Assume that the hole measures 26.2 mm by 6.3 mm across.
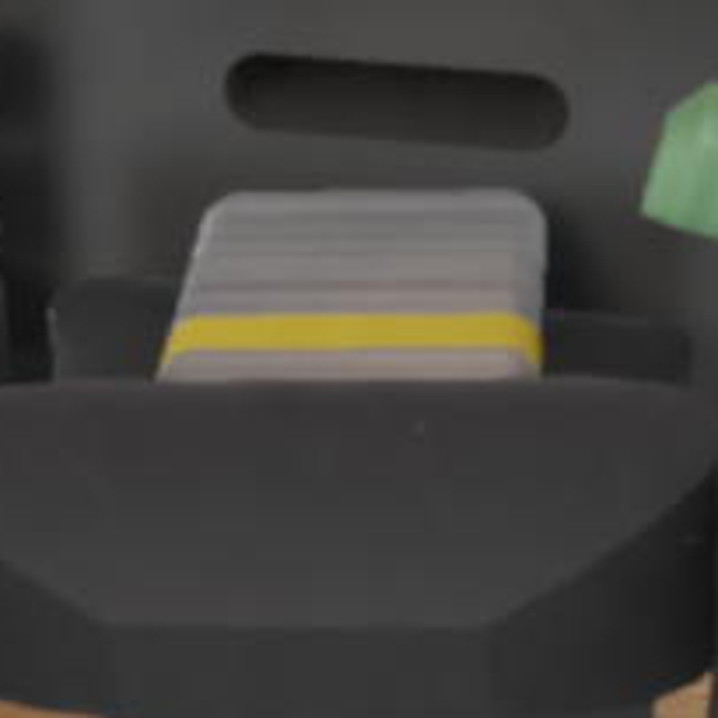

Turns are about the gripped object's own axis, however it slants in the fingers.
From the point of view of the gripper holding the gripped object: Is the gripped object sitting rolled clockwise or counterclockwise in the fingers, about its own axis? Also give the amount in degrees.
Clockwise, 1 degree
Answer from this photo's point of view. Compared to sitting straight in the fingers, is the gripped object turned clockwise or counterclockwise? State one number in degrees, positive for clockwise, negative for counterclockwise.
1
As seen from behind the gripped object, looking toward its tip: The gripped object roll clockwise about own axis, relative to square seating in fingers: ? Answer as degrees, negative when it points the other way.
1
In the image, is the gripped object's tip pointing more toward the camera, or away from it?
Away
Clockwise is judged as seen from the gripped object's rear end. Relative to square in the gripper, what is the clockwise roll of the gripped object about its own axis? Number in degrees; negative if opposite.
1
